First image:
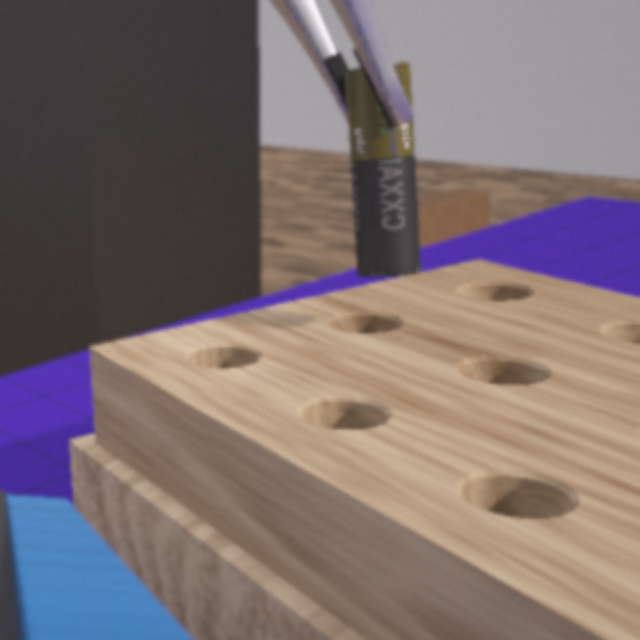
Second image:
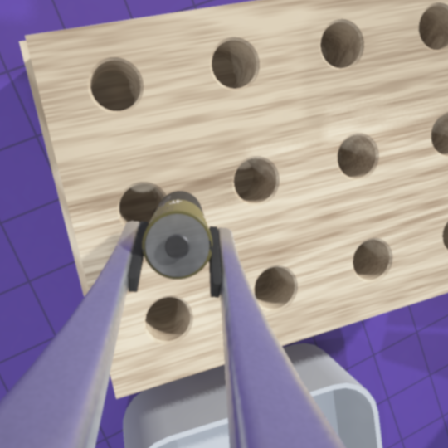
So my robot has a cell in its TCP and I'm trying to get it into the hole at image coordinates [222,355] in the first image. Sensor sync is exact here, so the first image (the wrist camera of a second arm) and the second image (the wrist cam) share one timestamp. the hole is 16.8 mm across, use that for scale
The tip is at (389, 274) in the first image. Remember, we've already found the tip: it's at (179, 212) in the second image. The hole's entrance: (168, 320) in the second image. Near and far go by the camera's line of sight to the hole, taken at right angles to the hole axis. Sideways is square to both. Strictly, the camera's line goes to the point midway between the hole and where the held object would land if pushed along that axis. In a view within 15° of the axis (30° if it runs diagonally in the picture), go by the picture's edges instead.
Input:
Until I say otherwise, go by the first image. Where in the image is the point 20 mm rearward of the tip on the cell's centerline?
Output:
(384, 192)
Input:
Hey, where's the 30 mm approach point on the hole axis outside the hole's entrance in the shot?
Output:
(220, 236)
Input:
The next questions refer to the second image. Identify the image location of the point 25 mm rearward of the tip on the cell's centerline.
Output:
(178, 225)
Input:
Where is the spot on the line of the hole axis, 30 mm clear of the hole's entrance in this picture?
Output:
(185, 361)
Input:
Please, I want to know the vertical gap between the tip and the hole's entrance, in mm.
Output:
14.9
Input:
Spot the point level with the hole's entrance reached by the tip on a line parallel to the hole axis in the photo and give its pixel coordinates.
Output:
(171, 206)
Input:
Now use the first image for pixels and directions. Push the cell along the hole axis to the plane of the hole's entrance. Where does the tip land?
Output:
(387, 333)
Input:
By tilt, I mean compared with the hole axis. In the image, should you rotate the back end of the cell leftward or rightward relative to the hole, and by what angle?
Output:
Rightward, 4°
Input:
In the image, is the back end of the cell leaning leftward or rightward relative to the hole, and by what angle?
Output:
Leftward, 4°
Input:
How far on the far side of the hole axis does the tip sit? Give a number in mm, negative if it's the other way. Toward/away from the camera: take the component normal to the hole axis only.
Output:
+17.7
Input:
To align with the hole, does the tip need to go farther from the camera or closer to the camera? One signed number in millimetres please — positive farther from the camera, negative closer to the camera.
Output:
-17.7
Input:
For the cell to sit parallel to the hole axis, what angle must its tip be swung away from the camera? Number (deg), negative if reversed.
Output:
+11
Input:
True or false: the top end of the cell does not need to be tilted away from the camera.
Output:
True
